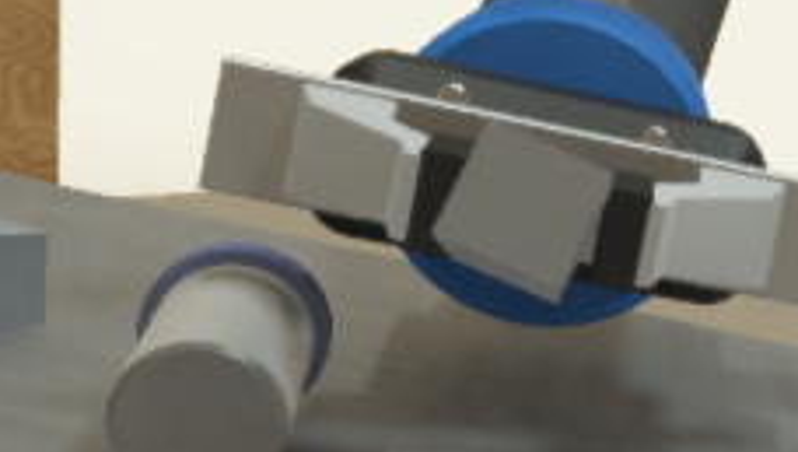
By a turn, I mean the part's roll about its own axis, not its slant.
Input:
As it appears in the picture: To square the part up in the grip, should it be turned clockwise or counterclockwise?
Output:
Counterclockwise
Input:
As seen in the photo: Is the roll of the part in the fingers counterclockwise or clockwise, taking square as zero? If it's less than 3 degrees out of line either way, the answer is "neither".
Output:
Clockwise
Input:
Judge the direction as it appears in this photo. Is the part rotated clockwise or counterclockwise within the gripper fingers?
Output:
Clockwise
